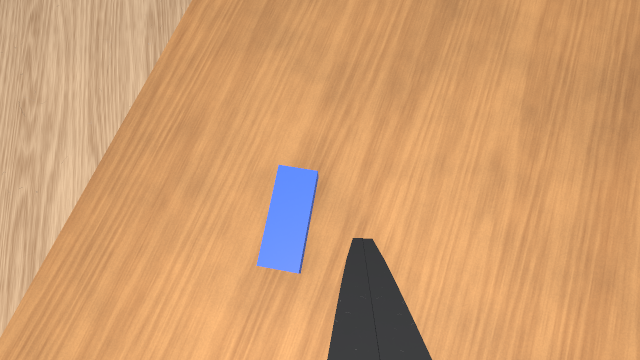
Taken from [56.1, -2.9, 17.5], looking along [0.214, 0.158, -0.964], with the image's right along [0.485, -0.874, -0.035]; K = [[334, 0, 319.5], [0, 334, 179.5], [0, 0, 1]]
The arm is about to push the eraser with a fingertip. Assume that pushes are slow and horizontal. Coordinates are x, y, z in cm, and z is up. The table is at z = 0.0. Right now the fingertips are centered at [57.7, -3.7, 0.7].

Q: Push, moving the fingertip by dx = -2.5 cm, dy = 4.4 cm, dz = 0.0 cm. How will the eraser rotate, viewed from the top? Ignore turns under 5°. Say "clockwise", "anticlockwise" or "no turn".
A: clockwise

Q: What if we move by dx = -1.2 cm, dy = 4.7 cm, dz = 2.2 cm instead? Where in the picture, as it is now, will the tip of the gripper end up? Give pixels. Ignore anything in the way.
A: [258, 220]
